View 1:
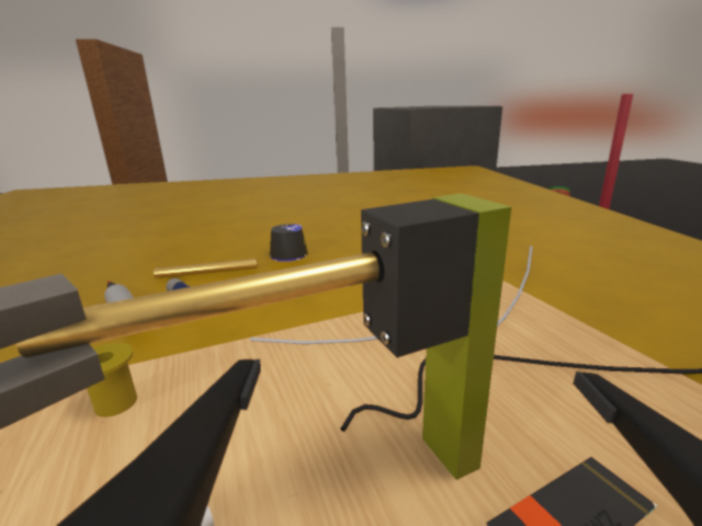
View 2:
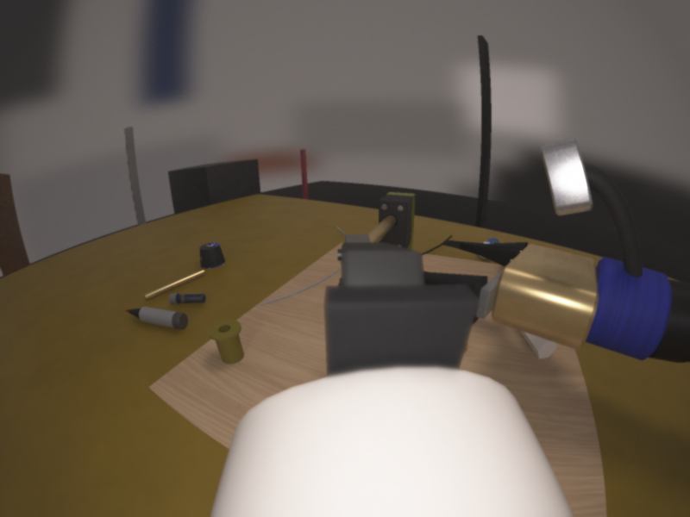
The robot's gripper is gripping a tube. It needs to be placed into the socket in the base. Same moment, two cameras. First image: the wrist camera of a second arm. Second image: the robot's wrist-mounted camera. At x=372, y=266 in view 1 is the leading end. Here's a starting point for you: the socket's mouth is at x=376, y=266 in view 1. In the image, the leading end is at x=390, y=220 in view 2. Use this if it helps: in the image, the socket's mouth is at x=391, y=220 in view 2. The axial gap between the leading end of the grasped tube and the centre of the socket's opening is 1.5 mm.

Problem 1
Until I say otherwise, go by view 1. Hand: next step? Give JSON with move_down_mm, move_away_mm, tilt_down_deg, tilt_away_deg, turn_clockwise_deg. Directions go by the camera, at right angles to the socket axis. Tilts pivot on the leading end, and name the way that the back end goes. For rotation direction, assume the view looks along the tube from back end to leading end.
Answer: {"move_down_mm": 0.3, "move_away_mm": -0.1, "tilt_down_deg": 0, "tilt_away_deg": -1, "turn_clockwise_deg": 0}
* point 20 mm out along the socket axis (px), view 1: x=322, y=277
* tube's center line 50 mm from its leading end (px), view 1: x=223, y=297
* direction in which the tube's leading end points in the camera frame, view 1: [0.91, -0.18, 0.36]
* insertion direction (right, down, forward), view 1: [0.91, -0.18, 0.38]
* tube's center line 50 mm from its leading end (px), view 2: x=373, y=237
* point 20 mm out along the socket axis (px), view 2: x=385, y=226
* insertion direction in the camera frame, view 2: [0.38, -0.37, 0.85]
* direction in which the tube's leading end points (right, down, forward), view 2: [0.40, -0.37, 0.84]
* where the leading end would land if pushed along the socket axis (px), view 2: x=391, y=220
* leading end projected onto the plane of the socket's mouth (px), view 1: x=376, y=265
